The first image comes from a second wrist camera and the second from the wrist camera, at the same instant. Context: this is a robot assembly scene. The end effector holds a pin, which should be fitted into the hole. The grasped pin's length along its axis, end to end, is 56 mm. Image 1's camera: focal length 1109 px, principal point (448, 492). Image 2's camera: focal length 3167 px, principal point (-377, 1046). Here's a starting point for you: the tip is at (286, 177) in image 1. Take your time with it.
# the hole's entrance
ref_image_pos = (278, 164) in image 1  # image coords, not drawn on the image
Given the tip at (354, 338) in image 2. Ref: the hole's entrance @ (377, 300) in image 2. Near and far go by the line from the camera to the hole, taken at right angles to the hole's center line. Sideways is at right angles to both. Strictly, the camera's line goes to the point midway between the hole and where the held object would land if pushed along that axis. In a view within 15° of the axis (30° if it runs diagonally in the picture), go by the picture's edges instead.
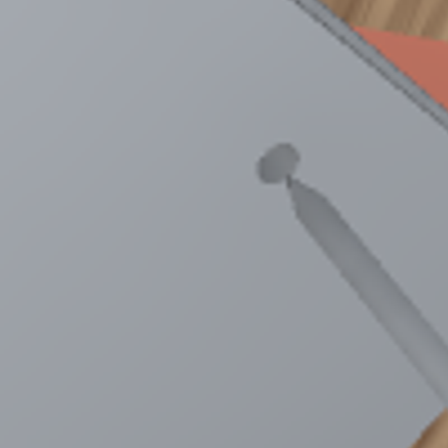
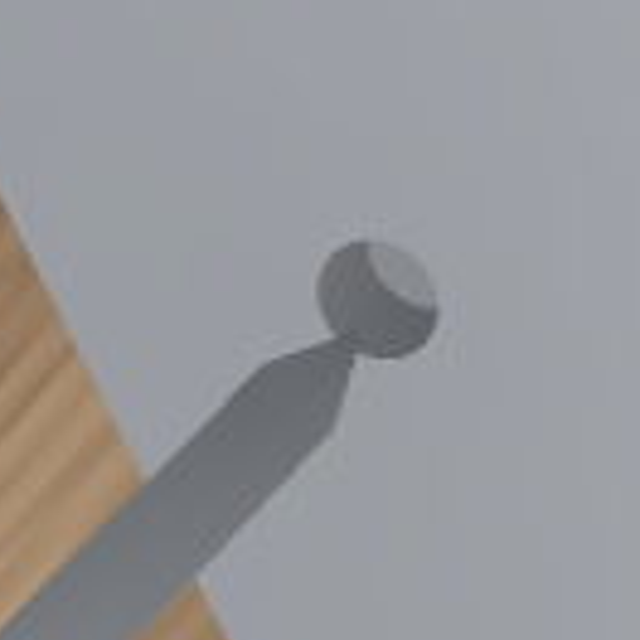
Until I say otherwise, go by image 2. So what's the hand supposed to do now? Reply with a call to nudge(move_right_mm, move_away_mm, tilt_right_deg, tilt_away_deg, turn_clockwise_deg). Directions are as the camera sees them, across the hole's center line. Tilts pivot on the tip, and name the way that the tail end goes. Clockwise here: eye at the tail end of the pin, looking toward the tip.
nudge(-0.4, -0.1, 0, 0, 0)
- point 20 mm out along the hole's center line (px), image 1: (373, 282)
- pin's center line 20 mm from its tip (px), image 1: (384, 298)
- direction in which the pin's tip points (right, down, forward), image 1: [-0.54, -0.71, 0.45]
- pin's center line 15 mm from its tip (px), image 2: (176, 523)
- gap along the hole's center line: 0.0026 m
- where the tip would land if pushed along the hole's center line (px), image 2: (383, 309)
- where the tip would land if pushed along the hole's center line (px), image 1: (275, 162)
